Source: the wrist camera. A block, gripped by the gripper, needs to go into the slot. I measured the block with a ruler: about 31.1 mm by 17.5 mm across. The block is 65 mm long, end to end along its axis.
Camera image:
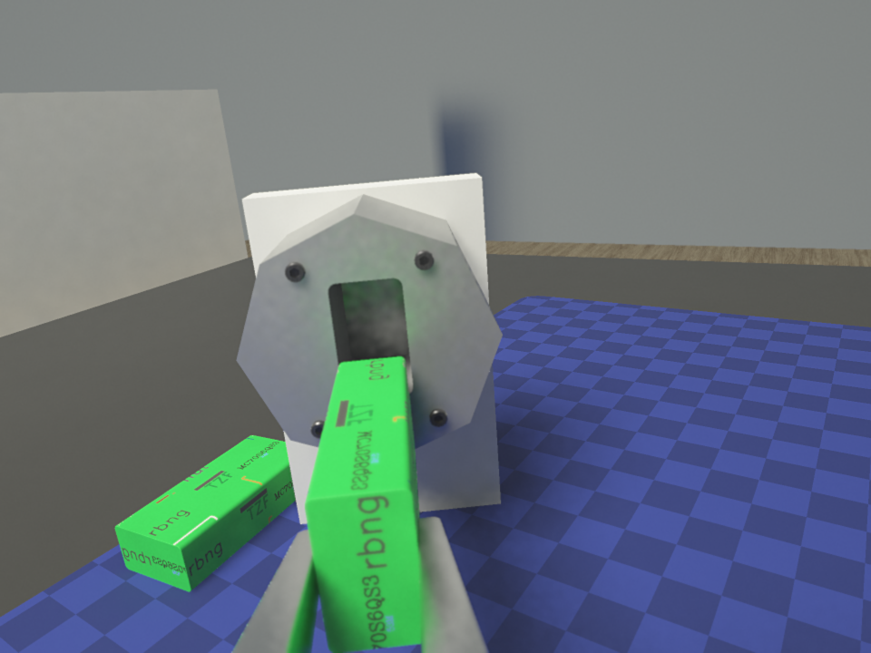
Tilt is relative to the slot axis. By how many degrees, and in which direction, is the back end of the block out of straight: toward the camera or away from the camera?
2°, toward the camera
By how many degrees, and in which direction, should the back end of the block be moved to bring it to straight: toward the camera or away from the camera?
2°, away from the camera
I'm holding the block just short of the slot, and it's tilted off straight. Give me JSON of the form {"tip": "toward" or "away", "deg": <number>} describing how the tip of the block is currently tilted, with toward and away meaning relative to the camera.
{"tip": "away", "deg": 2}
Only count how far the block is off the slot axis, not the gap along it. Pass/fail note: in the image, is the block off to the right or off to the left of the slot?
Off to the right
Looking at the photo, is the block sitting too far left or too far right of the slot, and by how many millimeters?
Too far right, 3.6 mm
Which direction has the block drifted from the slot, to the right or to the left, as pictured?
It has drifted to the right.
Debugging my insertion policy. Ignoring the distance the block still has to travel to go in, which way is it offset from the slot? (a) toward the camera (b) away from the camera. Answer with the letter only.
b
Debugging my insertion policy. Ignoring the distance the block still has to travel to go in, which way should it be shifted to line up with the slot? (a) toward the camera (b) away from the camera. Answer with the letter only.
a
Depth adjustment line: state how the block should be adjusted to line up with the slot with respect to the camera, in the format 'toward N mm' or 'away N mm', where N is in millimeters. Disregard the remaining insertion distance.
toward 19.0 mm
